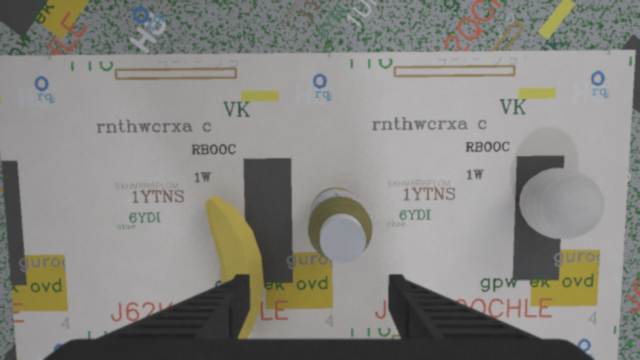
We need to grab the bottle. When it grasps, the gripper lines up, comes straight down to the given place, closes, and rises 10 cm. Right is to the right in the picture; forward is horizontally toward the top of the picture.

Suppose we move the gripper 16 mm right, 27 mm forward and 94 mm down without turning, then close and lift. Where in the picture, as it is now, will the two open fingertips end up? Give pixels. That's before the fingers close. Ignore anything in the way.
(299, 199) and (386, 199)

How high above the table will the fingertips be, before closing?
75 mm

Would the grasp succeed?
No.
